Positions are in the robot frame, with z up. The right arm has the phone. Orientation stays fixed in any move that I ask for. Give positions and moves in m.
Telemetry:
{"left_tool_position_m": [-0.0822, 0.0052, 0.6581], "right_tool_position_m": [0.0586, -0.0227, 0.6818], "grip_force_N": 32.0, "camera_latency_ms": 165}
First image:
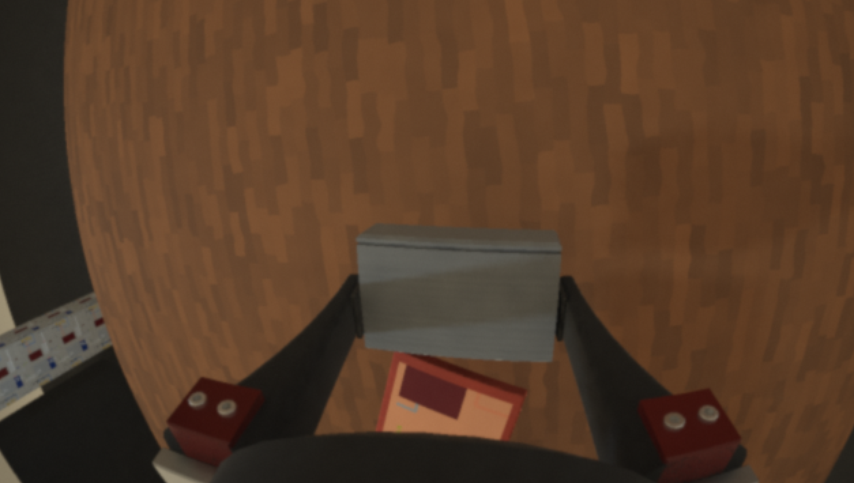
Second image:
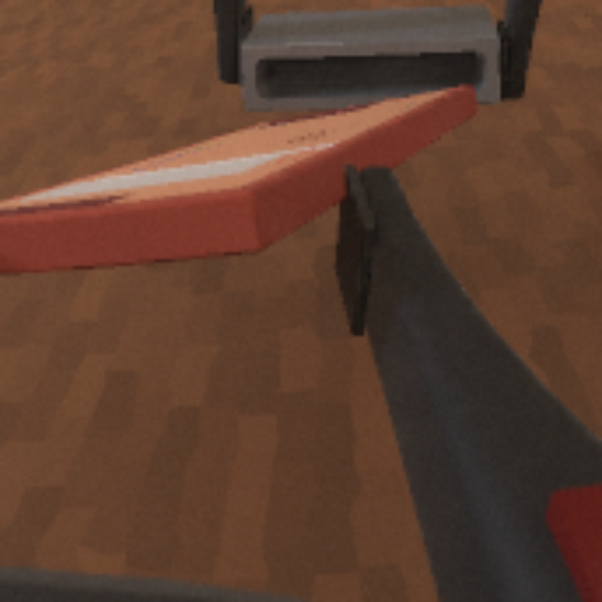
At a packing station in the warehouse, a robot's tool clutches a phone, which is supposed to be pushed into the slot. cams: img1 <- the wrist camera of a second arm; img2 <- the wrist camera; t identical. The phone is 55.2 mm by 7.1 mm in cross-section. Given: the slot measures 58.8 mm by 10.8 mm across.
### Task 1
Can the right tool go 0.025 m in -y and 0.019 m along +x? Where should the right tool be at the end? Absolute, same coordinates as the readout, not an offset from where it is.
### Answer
[0.0776, -0.0477, 0.6818]
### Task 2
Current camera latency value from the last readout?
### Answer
165 ms
